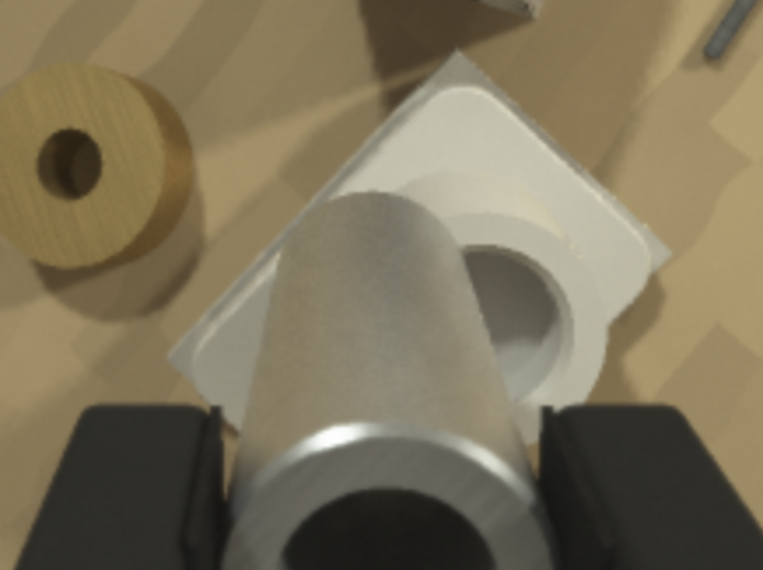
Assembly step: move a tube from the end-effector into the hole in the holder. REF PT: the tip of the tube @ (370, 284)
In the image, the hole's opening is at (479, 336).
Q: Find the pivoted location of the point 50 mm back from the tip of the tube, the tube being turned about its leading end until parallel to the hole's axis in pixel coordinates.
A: (375, 386)
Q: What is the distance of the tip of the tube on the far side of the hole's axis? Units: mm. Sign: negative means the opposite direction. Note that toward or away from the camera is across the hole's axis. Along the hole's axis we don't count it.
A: -22.0
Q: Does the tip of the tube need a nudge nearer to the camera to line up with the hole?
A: No
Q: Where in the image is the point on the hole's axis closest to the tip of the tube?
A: (495, 388)
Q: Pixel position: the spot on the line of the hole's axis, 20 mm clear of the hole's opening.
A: (489, 370)
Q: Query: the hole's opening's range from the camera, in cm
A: 25.6 cm
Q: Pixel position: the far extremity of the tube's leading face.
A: (388, 373)
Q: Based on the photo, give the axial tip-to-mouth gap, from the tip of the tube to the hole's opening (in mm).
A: 29.4 mm
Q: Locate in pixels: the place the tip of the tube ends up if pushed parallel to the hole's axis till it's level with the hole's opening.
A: (368, 243)
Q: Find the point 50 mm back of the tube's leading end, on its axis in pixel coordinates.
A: (375, 386)
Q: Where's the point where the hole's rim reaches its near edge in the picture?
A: (463, 256)
